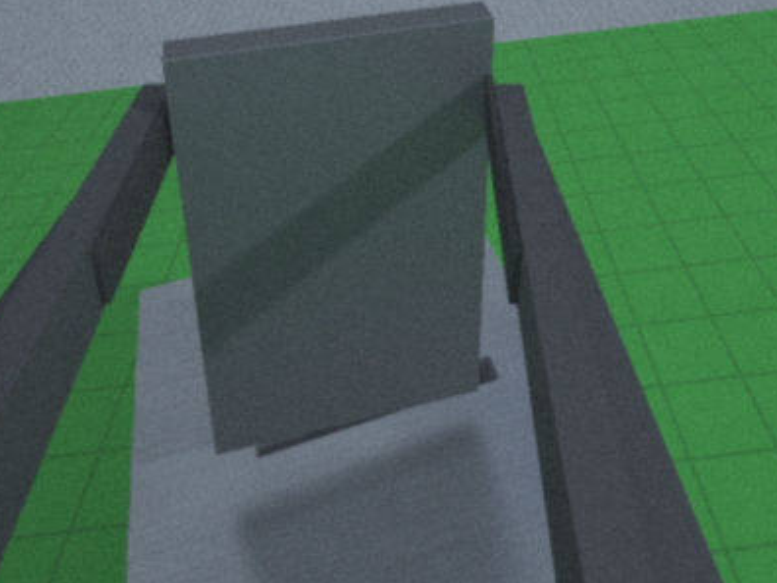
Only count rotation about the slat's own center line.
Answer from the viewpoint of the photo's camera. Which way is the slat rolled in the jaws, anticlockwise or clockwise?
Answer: anticlockwise
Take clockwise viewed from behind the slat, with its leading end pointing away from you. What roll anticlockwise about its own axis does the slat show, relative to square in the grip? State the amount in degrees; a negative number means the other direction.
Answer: +15
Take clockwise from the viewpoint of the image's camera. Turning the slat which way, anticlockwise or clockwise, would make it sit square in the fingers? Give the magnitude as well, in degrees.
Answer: clockwise, 15°
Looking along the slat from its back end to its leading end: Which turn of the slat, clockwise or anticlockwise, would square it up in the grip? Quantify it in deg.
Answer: clockwise, 15°
